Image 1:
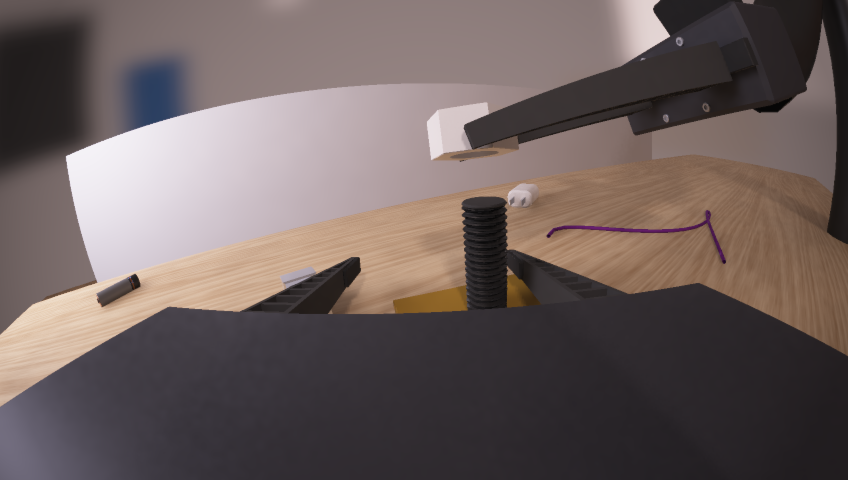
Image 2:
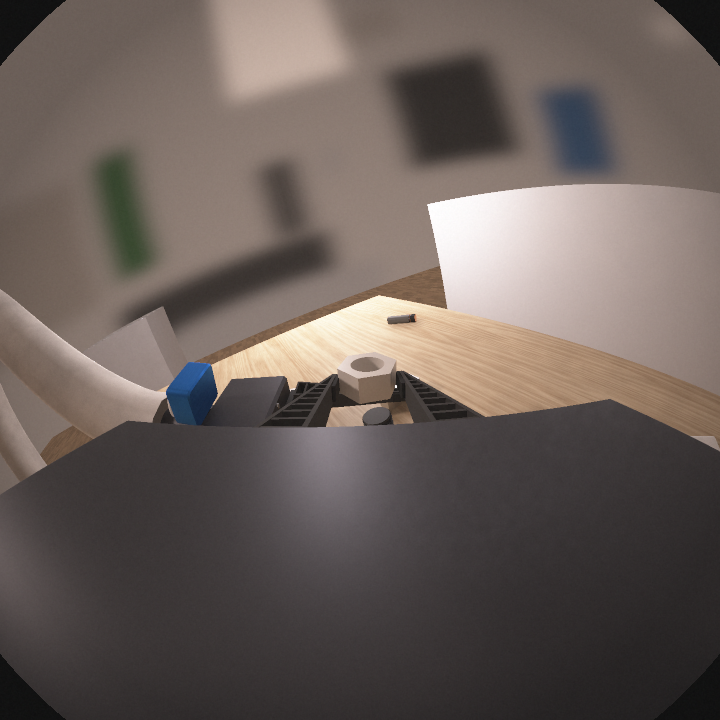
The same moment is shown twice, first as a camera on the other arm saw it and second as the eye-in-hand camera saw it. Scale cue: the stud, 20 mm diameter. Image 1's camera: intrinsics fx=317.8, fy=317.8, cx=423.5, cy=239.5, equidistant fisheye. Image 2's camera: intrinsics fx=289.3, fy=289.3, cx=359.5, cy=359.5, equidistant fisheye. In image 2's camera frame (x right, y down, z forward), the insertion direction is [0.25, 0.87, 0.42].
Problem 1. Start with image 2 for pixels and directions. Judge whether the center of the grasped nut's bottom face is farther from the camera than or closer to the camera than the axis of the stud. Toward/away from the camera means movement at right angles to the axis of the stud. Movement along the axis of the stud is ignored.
Farther

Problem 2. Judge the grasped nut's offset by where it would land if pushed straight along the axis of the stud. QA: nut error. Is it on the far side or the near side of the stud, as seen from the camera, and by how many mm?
Far side, 2.9 mm

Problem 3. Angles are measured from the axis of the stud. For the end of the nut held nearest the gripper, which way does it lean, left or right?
right

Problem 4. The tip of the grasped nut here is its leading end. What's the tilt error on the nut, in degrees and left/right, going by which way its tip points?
11° left

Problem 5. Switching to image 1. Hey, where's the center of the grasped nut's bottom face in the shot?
(474, 154)

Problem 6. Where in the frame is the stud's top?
(483, 200)

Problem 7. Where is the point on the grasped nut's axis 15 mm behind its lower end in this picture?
(469, 119)

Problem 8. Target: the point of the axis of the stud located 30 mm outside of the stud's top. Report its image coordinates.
(479, 129)

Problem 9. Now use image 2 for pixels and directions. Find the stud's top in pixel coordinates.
(376, 415)

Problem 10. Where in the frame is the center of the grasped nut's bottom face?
(368, 388)

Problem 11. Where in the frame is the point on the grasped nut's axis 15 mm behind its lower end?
(367, 367)

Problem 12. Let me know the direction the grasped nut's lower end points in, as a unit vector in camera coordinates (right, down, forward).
[0.06, 0.90, 0.42]

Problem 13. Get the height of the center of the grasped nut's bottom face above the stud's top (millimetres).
19.8 mm

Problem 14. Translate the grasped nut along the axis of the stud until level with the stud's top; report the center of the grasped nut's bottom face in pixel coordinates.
(375, 412)

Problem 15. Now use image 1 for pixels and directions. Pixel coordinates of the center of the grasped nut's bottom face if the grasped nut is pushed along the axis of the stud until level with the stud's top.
(477, 201)
